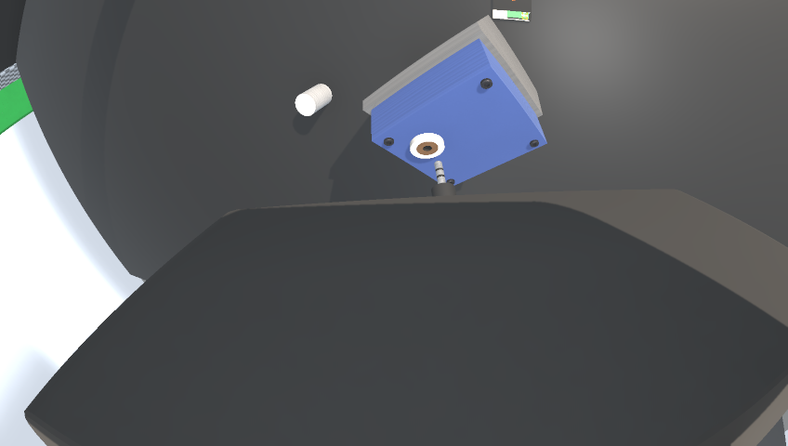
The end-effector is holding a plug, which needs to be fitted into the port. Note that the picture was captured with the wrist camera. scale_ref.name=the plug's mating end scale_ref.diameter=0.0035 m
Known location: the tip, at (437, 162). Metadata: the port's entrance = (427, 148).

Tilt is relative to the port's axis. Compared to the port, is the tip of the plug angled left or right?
Left.
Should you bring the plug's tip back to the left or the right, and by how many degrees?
The right, 2°
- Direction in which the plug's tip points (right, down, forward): [-0.09, -0.90, 0.43]
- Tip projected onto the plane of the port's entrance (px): (435, 148)
